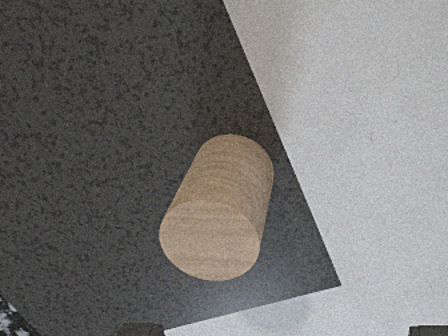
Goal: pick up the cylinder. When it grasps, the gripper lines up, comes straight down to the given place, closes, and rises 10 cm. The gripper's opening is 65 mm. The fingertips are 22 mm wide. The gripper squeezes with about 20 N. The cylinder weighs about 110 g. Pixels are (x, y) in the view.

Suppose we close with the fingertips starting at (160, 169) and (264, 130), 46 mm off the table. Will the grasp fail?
Yes
